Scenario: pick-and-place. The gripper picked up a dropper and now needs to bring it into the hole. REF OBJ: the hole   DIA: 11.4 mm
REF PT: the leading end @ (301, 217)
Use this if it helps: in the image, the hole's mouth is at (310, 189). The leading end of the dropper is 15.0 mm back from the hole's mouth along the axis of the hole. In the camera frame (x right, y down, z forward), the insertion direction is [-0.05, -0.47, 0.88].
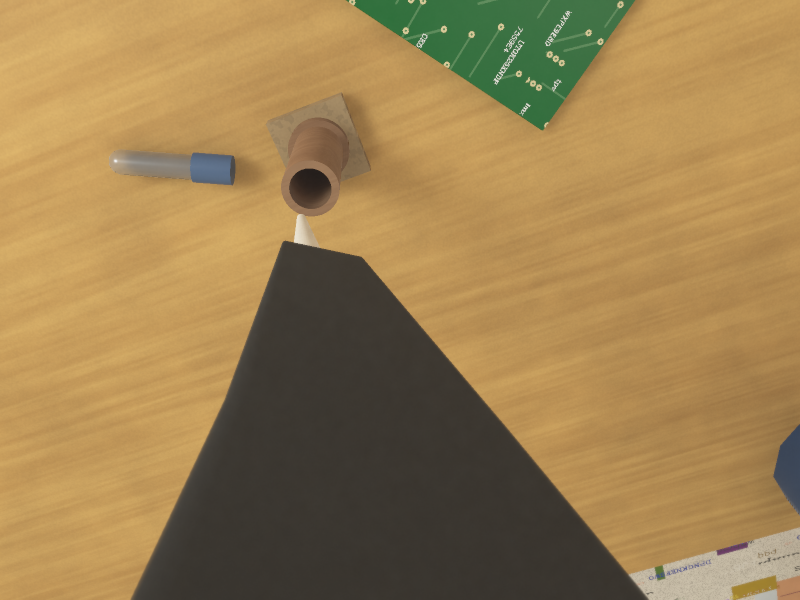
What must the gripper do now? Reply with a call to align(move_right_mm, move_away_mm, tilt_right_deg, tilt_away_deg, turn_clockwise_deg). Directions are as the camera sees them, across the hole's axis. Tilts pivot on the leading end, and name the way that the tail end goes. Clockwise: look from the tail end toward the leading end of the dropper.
align(0.7, -2.8, -9, -2, 0)
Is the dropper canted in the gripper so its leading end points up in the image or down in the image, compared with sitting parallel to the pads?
up
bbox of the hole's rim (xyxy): [289, 168, 331, 209]
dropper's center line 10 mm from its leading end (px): (304, 235)
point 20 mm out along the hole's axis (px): (304, 215)
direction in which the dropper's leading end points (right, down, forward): [-0.20, -0.53, 0.83]
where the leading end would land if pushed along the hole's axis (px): (305, 198)
